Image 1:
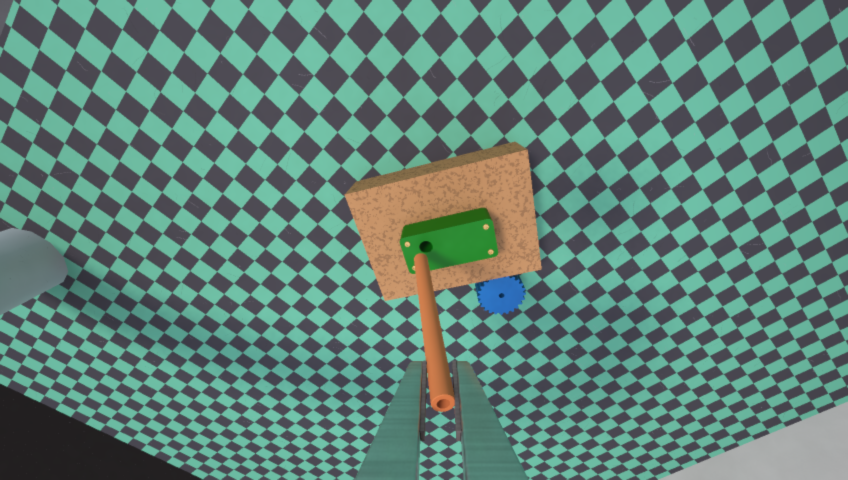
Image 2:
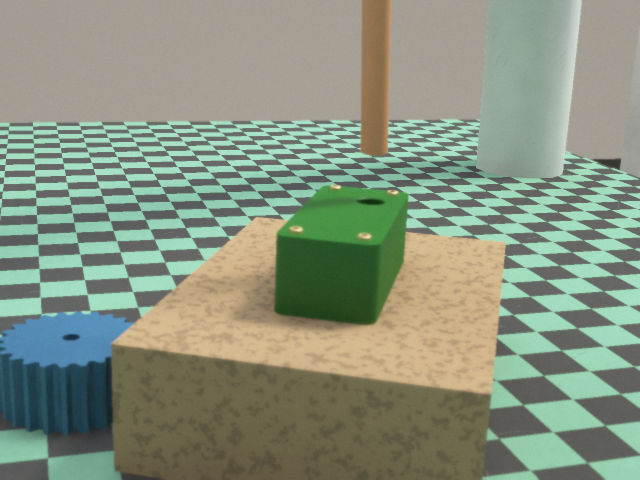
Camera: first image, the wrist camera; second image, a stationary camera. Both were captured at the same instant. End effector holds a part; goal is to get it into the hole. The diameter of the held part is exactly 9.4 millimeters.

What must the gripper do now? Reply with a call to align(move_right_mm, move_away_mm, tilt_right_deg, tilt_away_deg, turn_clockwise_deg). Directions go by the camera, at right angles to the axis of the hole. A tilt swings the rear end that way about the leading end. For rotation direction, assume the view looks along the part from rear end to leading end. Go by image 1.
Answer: align(3.1, -1.4, -7, 1, 0)
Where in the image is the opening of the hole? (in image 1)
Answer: (425, 247)
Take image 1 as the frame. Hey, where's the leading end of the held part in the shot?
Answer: (420, 259)
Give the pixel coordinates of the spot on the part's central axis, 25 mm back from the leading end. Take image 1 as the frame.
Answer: (423, 278)
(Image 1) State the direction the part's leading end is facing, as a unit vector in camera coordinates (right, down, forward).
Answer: [-0.10, -0.43, 0.90]
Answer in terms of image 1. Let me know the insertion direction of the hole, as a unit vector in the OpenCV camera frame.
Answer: [0.02, -0.43, 0.90]
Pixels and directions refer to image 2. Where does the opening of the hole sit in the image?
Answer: (370, 201)
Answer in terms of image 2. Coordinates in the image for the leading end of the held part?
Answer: (374, 151)
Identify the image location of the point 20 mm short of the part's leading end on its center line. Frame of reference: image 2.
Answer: (375, 94)
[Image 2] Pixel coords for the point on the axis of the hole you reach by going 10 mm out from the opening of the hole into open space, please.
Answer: (372, 172)
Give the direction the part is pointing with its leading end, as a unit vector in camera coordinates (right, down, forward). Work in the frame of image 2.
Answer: [0.01, 0.92, 0.38]
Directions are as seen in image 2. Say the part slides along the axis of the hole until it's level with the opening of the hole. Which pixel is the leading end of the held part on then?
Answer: (371, 198)
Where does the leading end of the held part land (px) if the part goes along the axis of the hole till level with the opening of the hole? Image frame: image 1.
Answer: (421, 248)
